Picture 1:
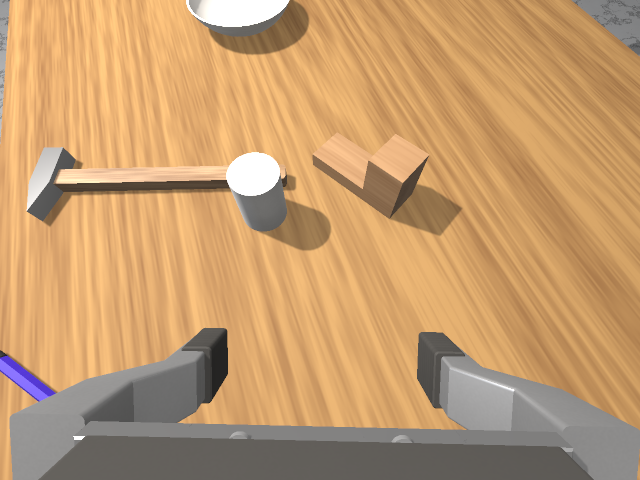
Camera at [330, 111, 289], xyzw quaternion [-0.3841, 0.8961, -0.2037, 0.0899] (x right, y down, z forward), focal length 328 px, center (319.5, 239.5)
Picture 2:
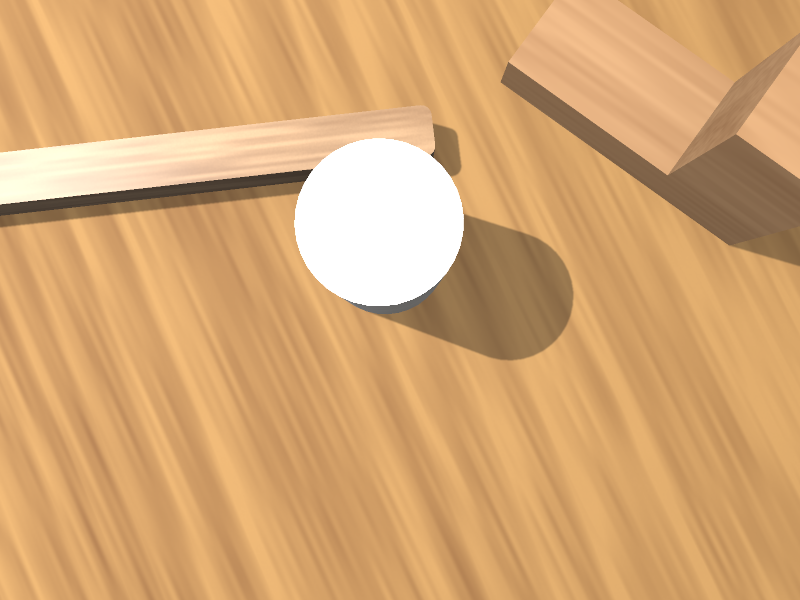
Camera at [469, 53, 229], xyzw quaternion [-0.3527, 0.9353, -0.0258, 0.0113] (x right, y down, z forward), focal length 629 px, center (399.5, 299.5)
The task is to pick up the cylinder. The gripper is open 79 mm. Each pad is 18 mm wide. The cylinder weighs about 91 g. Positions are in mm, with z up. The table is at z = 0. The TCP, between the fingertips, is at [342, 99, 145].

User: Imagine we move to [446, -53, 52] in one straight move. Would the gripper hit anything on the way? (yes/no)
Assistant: yes
